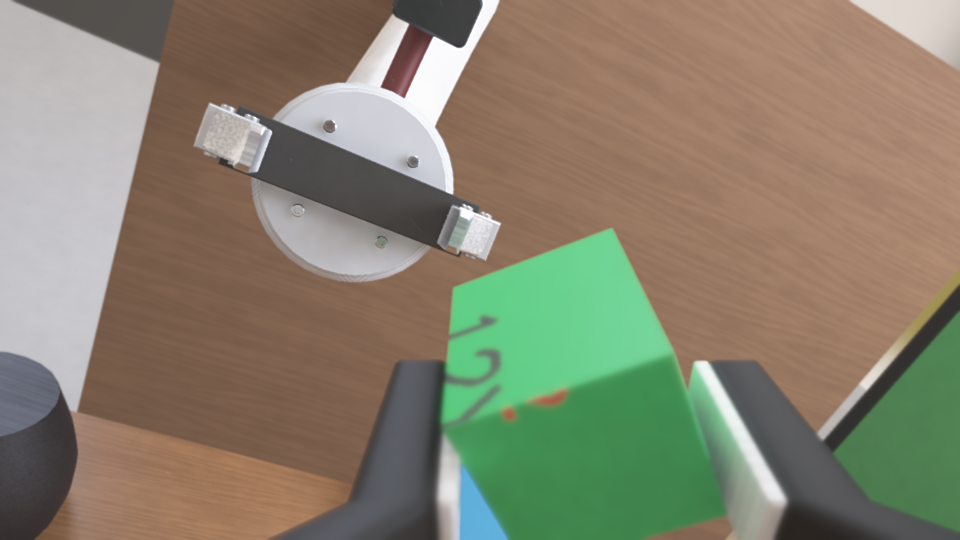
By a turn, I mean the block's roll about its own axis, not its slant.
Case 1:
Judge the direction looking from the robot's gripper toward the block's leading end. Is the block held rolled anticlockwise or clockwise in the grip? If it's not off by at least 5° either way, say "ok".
anticlockwise

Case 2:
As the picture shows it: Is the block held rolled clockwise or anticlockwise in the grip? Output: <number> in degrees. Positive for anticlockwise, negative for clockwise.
+23

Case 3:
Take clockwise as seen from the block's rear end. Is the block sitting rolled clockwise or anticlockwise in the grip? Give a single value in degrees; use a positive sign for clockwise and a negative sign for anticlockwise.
-23

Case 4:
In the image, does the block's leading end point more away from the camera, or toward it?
away

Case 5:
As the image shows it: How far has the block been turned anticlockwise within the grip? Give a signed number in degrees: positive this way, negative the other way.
+23
